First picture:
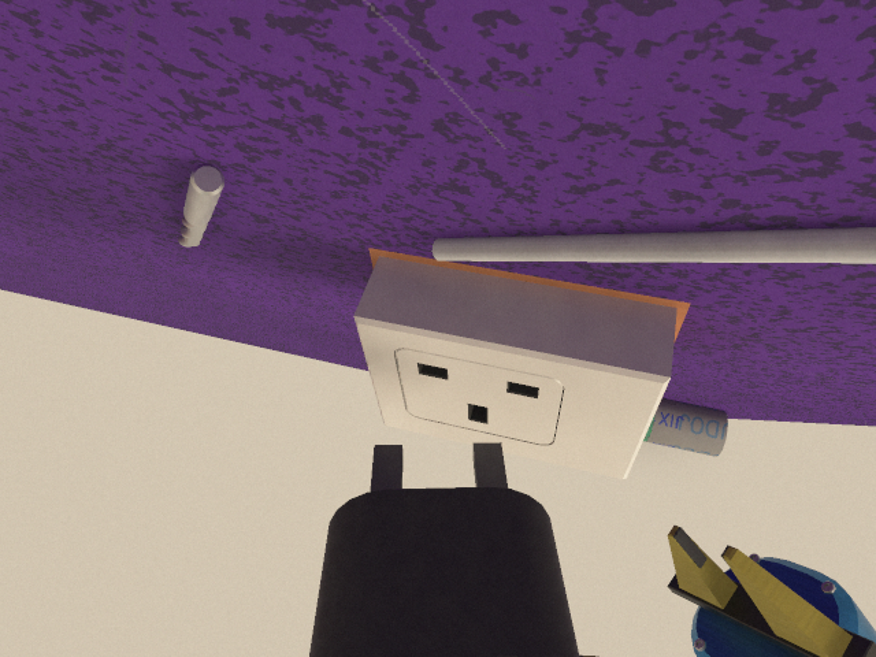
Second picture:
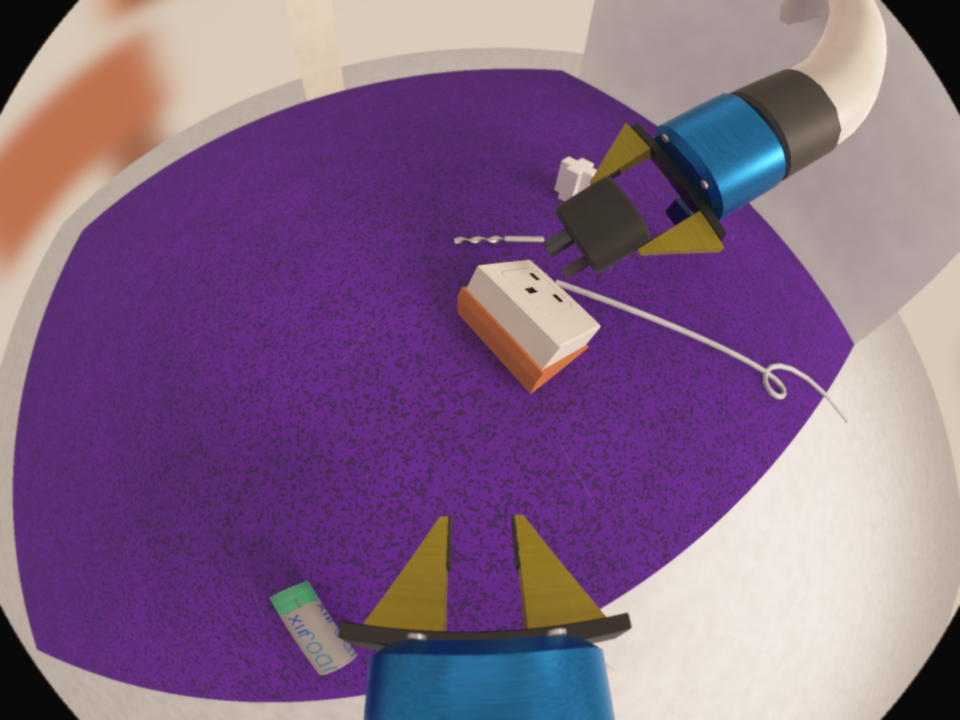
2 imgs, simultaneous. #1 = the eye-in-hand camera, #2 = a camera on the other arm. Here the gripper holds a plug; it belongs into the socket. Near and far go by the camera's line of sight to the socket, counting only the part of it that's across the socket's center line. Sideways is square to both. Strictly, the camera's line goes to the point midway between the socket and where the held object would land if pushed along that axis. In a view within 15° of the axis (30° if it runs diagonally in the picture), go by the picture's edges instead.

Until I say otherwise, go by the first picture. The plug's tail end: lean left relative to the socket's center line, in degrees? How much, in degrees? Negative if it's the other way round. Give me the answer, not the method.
-13

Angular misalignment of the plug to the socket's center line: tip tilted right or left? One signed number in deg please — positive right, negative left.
-13

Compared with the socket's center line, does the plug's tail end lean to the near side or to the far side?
Near side

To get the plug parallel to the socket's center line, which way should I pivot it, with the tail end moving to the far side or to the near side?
Far side

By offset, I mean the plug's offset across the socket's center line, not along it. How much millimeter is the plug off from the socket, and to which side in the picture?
4 mm to the left

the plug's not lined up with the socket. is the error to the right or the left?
to the left

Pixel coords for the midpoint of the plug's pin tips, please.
[438, 479]

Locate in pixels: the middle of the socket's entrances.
[477, 399]

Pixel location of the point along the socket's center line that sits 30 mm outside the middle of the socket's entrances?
[446, 513]

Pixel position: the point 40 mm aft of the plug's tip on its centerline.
[443, 639]

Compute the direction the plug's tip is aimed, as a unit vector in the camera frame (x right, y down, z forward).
[-0.02, -0.53, 0.85]

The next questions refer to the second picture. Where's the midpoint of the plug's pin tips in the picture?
[551, 256]

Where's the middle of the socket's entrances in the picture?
[538, 288]

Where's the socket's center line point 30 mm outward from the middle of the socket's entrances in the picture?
[561, 250]

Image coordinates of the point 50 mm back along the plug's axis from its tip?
[620, 213]

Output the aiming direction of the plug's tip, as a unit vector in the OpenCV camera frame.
[-0.78, 0.47, 0.41]

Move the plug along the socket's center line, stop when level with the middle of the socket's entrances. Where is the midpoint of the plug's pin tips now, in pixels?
[534, 284]

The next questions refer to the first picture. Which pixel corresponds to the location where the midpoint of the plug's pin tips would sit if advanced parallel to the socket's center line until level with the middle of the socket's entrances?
[462, 395]
